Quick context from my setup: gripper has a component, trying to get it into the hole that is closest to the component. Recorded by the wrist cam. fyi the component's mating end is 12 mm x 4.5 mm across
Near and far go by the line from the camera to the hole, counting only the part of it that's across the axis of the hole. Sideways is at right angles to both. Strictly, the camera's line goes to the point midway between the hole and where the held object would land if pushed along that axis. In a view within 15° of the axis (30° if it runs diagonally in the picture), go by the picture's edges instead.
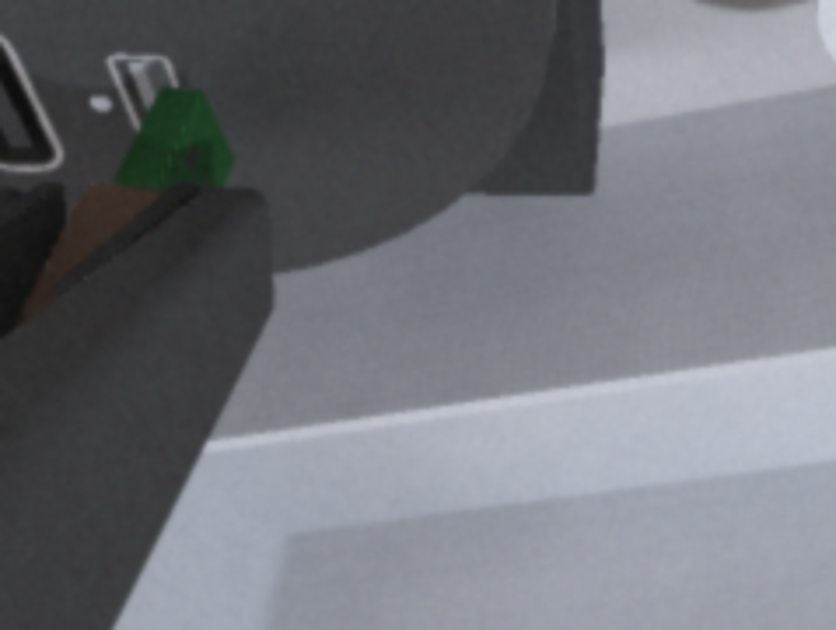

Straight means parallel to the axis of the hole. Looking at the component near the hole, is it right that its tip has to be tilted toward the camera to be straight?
No

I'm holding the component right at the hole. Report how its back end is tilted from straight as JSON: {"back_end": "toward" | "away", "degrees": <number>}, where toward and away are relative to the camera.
{"back_end": "away", "degrees": 8}

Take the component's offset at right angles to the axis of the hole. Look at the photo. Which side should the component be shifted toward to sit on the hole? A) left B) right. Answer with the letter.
A

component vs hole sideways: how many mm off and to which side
5 mm, right

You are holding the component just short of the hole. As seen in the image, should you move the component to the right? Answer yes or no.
No

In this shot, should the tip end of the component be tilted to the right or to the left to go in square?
It should be tilted to the left.

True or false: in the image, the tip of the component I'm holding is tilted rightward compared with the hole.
True

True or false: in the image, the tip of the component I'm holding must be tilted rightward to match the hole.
False
